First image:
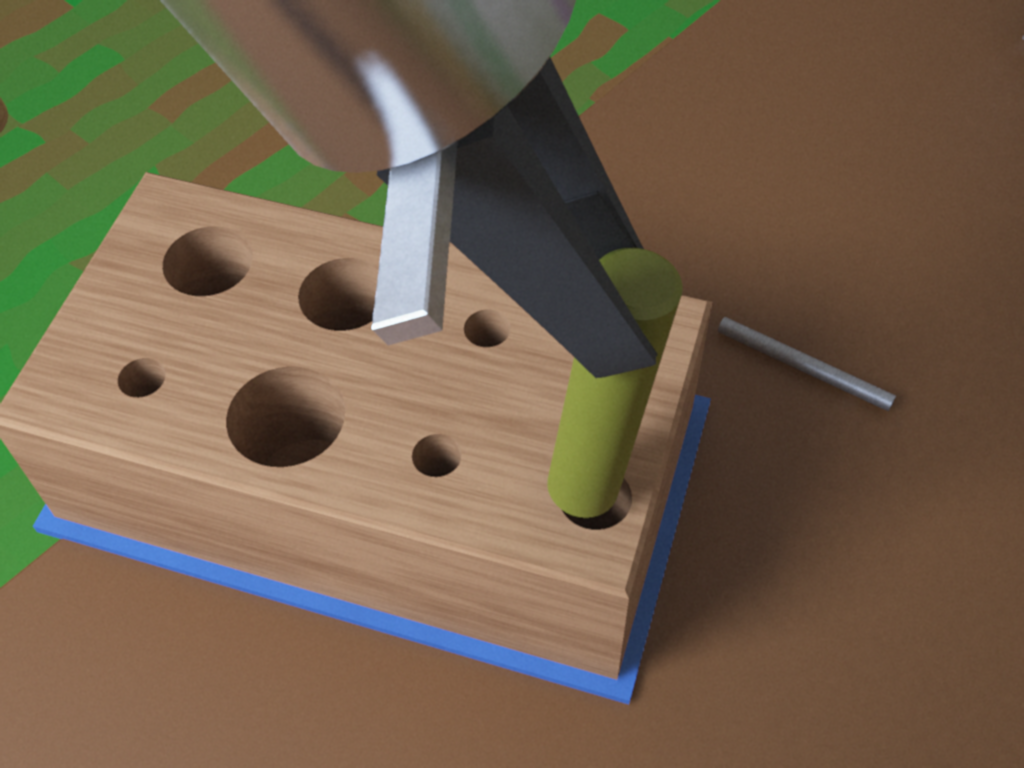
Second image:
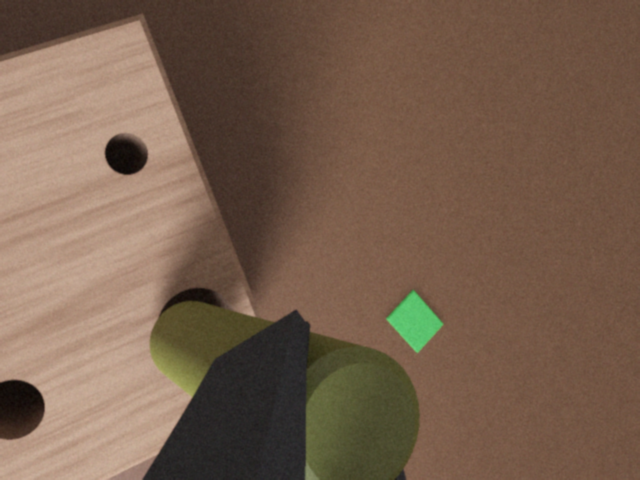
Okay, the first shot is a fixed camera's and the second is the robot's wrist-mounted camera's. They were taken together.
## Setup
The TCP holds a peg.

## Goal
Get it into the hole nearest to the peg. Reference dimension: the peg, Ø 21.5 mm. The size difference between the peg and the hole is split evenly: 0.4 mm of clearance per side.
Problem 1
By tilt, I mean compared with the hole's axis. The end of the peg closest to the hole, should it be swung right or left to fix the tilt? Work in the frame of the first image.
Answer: It should be swung right.

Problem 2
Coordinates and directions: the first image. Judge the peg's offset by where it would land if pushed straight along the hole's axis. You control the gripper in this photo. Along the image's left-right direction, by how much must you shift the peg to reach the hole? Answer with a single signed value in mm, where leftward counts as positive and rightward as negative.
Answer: -4 mm

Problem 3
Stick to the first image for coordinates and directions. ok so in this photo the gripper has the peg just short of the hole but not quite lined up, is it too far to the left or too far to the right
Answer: too far to the left

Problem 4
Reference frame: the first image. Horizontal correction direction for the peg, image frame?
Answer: right
